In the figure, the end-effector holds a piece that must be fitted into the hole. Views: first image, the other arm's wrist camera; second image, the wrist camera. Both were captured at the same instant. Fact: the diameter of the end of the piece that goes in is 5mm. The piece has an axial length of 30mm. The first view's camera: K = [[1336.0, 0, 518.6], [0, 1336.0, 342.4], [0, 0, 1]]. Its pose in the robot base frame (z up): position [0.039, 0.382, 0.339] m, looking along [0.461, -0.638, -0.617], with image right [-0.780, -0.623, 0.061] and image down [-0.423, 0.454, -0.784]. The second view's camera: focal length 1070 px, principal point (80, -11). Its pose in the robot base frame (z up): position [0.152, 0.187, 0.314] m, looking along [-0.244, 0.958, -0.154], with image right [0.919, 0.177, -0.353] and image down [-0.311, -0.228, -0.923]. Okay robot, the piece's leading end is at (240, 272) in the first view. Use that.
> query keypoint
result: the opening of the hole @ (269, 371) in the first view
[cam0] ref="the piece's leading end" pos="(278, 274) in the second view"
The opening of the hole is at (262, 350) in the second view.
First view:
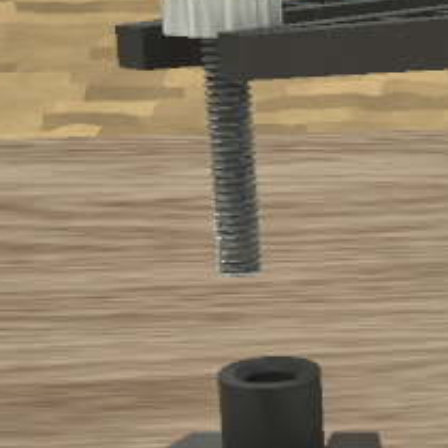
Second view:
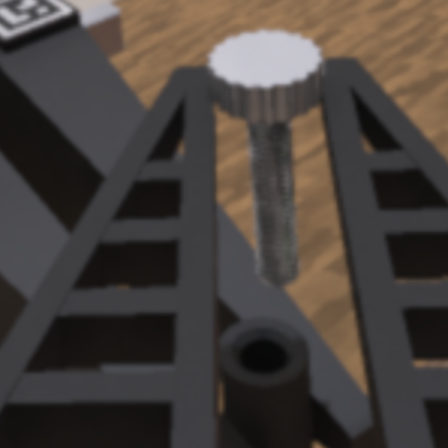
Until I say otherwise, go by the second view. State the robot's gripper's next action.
Move the piece 2.4 mm left and 1.1 mm towards the camera. Then slide it straight in.
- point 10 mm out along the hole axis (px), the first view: (264, 283)
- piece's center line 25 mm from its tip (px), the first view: (223, 34)
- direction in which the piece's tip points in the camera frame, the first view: [0.00, 0.95, 0.31]
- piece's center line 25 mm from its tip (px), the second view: (267, 95)
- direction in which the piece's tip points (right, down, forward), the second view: [0.13, 0.89, 0.43]
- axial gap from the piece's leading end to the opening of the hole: 11.1 mm
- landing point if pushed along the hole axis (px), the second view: (282, 343)
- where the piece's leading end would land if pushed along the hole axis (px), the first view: (246, 369)
